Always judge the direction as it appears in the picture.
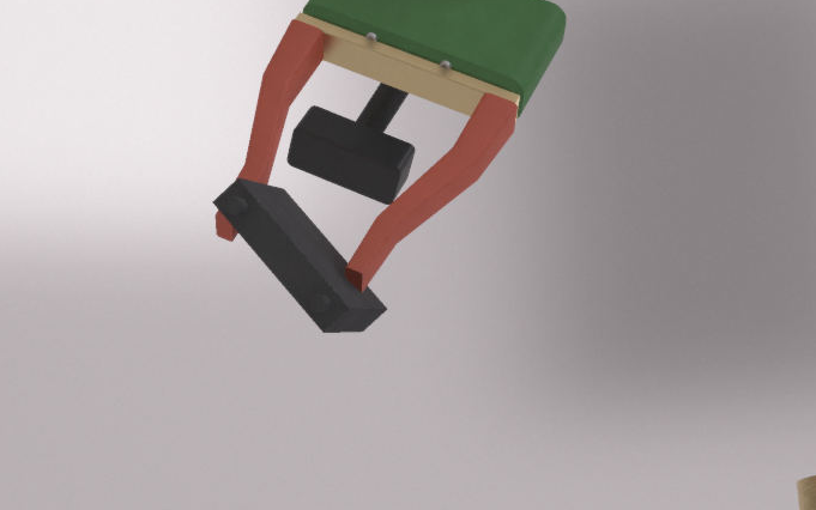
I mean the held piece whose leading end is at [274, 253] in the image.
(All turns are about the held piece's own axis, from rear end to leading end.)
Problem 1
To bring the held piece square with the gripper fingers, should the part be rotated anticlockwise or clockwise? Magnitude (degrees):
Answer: 26.6 deg anticlockwise
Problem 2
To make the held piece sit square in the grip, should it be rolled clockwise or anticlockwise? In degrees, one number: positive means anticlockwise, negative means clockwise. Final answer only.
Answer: 26.6
